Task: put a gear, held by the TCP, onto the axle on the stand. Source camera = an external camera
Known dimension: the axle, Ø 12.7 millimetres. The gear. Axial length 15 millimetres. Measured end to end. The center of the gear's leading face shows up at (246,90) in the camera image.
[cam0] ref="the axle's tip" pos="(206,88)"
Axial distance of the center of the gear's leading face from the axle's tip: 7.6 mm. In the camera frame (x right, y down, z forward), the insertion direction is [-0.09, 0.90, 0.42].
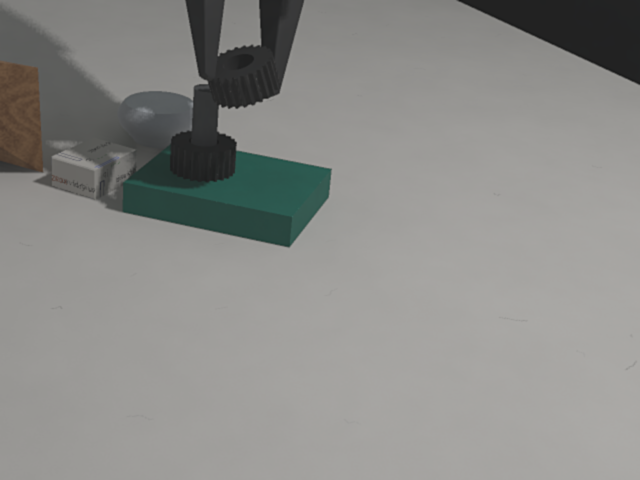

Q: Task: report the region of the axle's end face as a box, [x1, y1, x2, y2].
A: [193, 83, 219, 92]
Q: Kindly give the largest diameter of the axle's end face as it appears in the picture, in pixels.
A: 26 px
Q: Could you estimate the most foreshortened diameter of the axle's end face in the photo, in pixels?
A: 8 px
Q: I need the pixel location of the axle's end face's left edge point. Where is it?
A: (193,87)
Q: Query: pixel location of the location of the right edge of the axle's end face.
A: (219,88)
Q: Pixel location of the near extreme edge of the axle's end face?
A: (206,92)
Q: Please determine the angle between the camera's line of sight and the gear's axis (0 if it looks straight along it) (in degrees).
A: 63 deg
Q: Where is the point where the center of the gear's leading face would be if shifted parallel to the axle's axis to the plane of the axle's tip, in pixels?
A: (245,105)
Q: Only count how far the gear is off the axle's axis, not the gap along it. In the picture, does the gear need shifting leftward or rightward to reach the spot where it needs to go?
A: It needs shifting leftward.
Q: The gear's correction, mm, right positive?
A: -19.1 mm
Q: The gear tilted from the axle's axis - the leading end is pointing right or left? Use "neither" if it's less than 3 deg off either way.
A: right
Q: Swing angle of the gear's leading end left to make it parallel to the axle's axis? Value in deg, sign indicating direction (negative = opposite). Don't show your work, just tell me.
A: +18
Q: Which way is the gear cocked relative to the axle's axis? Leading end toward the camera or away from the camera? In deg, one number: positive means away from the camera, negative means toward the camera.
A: +10
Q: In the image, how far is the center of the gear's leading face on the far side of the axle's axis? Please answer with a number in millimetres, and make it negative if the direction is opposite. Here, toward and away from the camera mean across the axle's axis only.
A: -22.5
